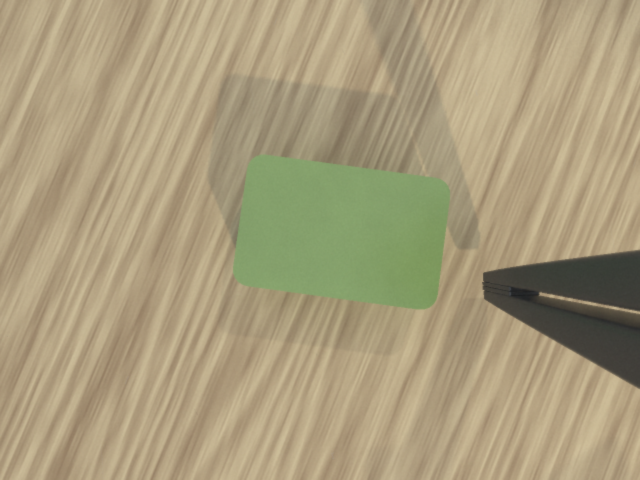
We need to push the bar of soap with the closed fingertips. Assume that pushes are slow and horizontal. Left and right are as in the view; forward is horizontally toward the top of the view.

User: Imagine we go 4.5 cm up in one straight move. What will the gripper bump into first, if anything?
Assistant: Nothing
